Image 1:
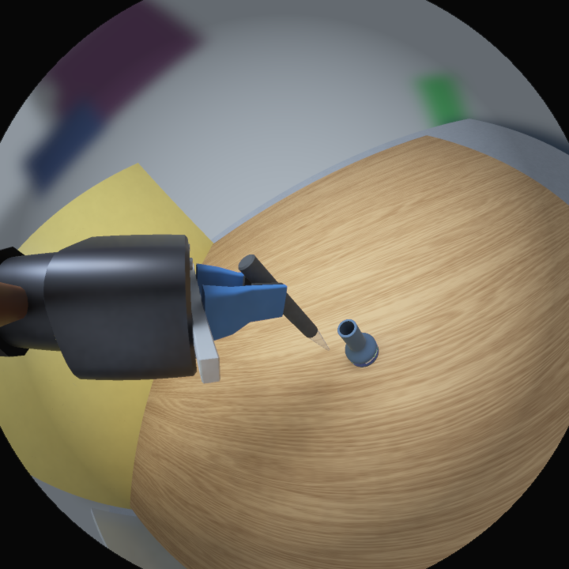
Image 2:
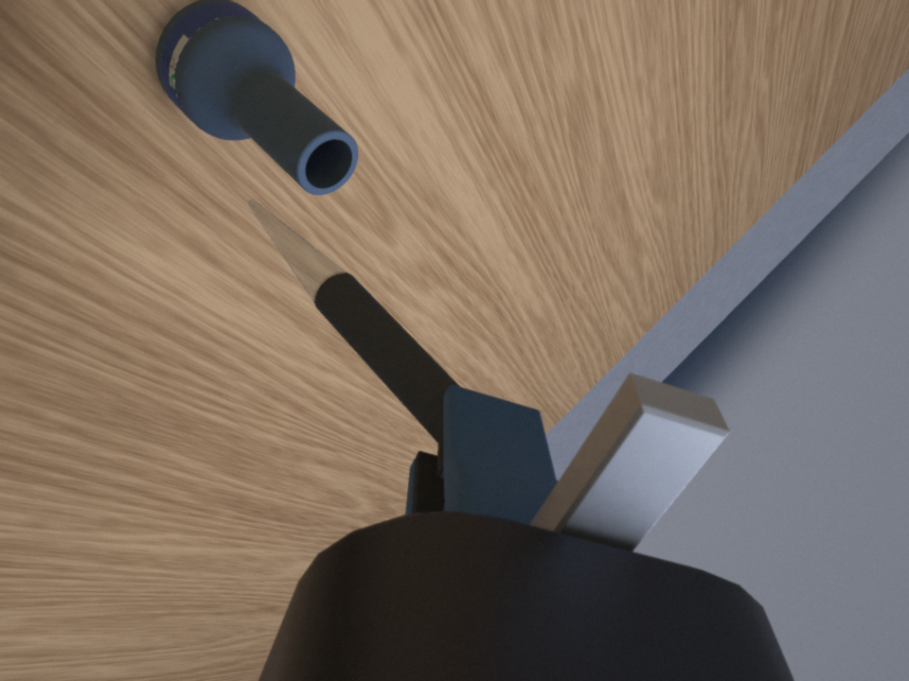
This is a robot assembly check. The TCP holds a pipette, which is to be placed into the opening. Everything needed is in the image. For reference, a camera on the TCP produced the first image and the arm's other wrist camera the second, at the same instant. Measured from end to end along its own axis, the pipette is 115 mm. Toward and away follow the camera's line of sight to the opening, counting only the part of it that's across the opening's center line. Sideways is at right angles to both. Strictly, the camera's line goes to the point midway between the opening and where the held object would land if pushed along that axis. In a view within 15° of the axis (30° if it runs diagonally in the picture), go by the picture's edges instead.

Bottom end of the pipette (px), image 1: (328,349)
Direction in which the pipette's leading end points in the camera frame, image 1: [0.52, 0.61, 0.59]
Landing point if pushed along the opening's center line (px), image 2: (235,186)
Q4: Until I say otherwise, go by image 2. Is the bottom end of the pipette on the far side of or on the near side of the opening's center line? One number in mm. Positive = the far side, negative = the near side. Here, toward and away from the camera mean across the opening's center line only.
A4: -17.7
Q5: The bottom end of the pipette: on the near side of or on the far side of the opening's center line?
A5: Near side
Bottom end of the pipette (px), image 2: (251,202)
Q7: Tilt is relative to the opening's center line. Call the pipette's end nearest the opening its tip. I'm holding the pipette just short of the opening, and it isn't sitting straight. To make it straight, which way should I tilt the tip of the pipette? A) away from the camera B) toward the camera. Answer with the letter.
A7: A
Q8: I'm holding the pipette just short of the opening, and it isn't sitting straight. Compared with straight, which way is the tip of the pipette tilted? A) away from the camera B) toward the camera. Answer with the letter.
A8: B
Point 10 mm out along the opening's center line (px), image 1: (343,323)
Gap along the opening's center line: 8.2 mm
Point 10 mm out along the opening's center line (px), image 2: (348,182)
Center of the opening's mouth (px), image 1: (346,327)
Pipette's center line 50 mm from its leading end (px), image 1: (303,323)
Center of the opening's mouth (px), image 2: (329,164)
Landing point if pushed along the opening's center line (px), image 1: (332,353)
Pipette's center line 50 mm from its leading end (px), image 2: (365,325)
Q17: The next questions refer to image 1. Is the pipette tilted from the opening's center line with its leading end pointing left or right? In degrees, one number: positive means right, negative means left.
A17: -1
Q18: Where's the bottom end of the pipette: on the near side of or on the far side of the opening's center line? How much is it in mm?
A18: Near side, 10.8 mm
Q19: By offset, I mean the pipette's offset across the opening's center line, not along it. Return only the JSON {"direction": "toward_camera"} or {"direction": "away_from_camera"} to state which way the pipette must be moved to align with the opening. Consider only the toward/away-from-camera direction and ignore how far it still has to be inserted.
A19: {"direction": "away_from_camera"}
